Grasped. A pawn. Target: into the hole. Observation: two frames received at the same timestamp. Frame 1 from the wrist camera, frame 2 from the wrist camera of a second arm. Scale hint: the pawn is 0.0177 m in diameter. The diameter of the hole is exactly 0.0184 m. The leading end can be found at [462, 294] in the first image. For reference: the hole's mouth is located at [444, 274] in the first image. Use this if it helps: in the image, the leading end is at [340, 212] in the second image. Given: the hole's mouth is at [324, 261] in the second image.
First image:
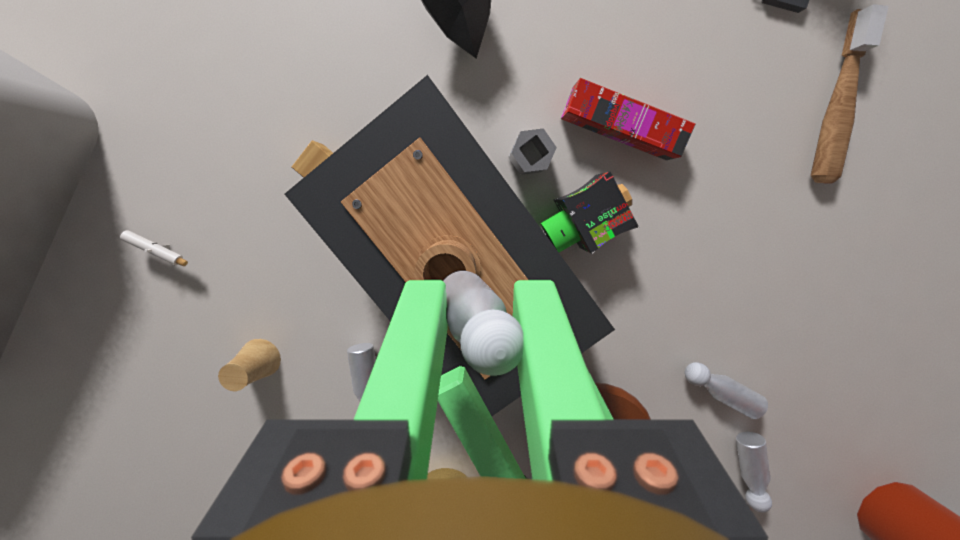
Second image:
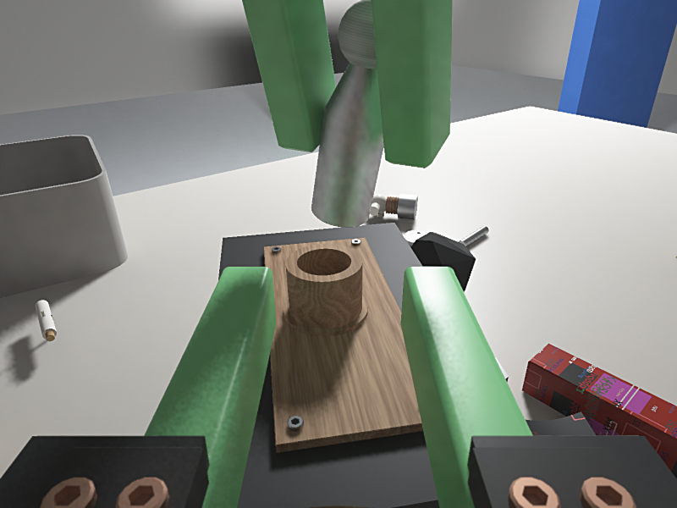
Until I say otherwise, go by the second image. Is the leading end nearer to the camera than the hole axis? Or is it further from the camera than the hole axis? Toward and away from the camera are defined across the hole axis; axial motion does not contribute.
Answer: Nearer
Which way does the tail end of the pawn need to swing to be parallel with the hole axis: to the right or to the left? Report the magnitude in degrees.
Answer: Left, 9°
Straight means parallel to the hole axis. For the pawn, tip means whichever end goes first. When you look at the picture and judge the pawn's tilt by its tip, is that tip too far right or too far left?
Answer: The tip is too far left.
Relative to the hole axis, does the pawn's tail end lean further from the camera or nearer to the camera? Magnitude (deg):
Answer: Nearer, 6°
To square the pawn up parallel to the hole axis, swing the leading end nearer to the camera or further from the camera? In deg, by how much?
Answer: Nearer, 6°
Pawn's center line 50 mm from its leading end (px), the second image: [370, 35]
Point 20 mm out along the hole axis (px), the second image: [322, 206]
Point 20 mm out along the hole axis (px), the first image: [440, 284]
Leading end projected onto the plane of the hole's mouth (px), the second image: [341, 271]
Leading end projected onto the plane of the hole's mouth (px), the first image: [464, 282]
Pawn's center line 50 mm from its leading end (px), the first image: [492, 342]
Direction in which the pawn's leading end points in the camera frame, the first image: [-0.19, -0.17, 0.97]
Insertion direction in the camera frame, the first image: [0.00, -0.17, 0.99]
